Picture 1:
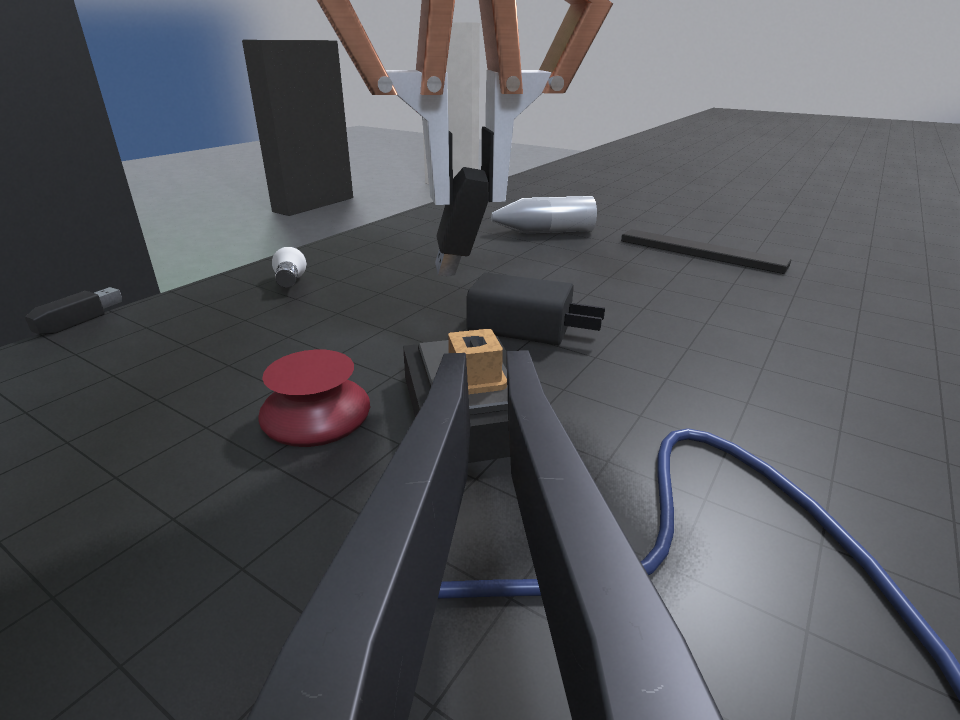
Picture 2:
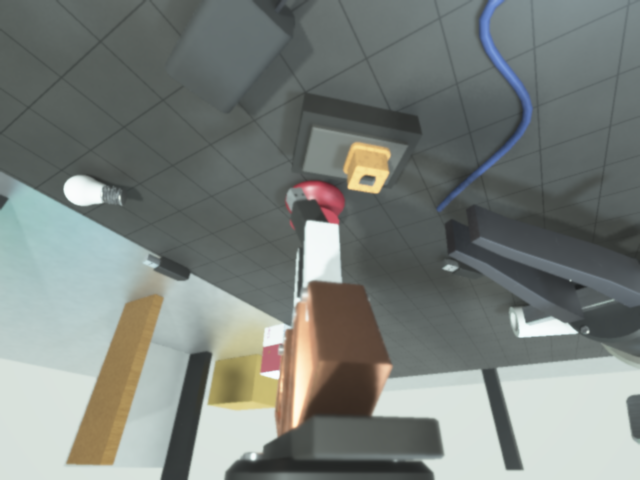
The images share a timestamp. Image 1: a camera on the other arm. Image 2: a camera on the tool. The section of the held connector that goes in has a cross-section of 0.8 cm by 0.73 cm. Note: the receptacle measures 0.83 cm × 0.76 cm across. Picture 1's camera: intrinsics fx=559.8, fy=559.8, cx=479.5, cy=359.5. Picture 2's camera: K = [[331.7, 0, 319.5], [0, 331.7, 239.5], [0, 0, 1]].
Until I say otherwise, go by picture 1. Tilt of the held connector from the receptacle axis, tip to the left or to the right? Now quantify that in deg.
Left, 15°
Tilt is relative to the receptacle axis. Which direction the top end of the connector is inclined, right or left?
It is inclined to the right.
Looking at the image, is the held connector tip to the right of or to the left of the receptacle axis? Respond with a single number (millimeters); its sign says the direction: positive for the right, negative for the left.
-11.0
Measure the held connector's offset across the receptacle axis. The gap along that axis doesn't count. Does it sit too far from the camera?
Yes.
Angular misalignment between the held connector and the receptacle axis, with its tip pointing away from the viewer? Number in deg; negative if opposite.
18
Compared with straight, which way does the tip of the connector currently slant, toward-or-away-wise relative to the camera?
Away from the camera
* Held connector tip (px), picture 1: (445, 270)
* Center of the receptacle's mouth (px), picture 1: (474, 341)
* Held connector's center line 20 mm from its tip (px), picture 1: (458, 229)
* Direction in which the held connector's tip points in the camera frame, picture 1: [-0.29, 0.65, 0.70]
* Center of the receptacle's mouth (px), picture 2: (367, 180)
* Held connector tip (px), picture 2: (294, 193)
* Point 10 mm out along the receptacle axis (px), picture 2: (369, 194)
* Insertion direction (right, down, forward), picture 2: [0.02, -0.83, 0.56]
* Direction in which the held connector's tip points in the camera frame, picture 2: [-0.36, -0.69, 0.62]
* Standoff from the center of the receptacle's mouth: 13.7 mm
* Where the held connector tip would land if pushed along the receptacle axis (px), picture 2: (296, 173)
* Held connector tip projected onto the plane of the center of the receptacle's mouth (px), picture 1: (445, 301)
